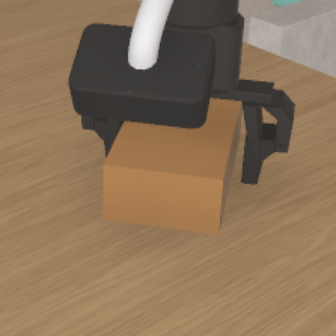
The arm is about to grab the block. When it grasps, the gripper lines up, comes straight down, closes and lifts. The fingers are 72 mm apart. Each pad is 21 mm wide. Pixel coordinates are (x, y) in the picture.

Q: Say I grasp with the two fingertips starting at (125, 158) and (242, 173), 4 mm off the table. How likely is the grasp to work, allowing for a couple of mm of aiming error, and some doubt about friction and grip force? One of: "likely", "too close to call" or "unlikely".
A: too close to call
